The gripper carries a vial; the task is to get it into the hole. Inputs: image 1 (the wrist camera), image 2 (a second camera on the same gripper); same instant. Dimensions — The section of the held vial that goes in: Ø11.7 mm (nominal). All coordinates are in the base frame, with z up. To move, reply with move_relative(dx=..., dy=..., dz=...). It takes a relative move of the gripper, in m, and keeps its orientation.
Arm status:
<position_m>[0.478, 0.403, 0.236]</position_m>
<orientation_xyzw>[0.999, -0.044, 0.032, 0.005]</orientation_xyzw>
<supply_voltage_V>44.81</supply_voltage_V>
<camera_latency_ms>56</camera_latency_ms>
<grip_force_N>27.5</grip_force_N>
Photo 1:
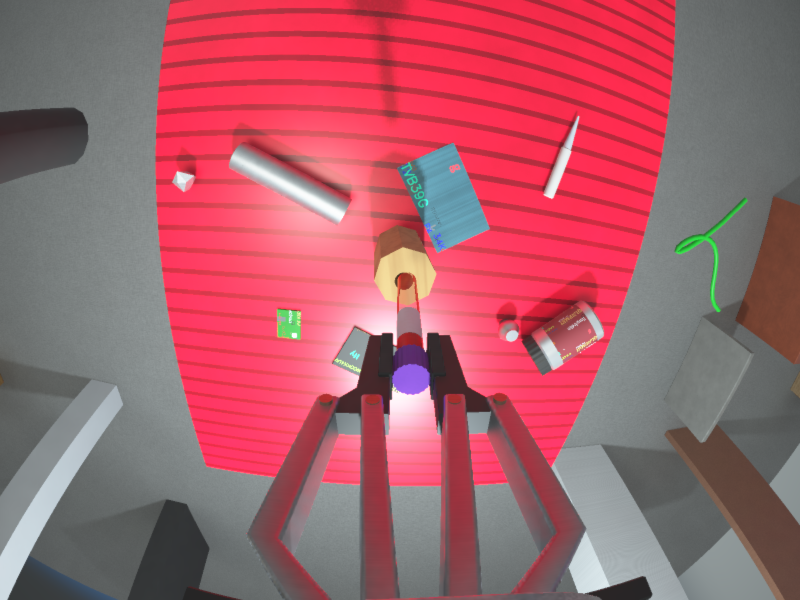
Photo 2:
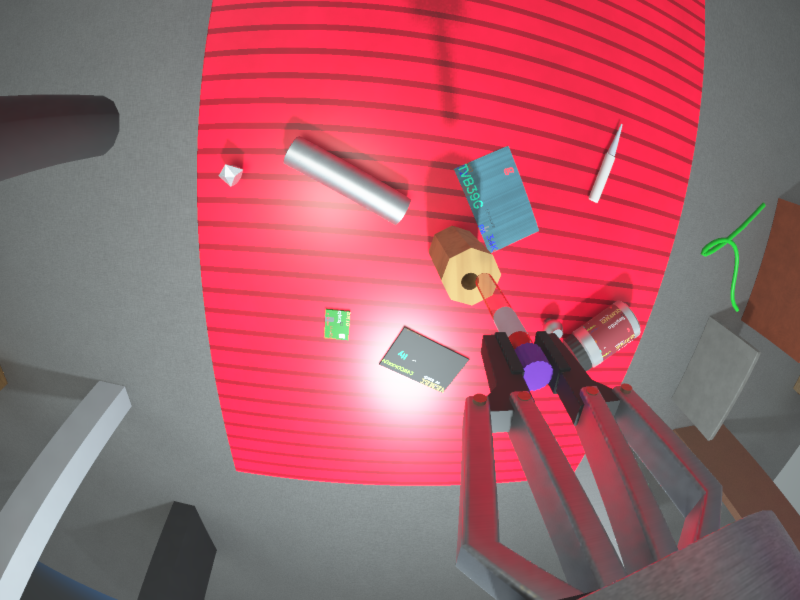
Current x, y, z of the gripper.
[0.478, 0.403, 0.236]
